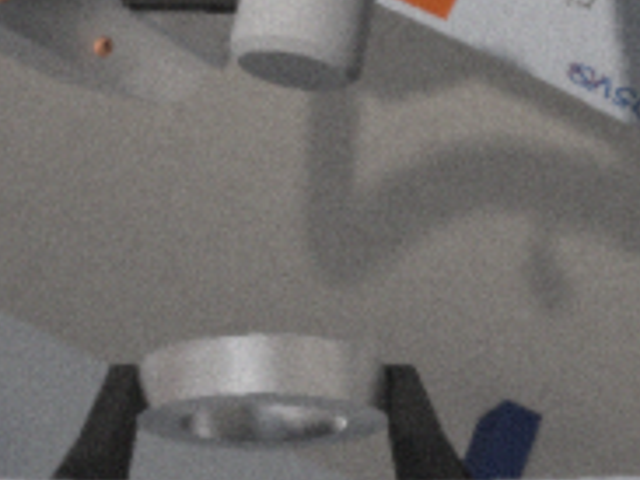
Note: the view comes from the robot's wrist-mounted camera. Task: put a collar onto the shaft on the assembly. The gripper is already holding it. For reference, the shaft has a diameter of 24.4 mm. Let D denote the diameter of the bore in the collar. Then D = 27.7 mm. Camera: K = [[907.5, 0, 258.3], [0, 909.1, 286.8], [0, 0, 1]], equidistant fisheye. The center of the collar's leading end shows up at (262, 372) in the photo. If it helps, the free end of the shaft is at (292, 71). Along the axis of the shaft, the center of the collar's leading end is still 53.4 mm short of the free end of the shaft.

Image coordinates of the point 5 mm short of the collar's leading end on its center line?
(262, 401)
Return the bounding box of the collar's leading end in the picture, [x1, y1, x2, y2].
[138, 333, 386, 402]
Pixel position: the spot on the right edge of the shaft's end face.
(348, 83)
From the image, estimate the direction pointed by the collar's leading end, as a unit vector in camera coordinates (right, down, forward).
[0.00, -0.93, 0.37]
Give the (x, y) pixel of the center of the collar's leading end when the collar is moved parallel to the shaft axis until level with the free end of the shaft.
(322, 72)
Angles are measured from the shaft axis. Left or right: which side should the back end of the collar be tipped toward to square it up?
Left
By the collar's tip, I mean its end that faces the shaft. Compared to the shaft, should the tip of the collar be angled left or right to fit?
Right.
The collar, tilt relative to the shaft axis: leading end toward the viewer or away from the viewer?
away
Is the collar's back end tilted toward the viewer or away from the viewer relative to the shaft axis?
toward
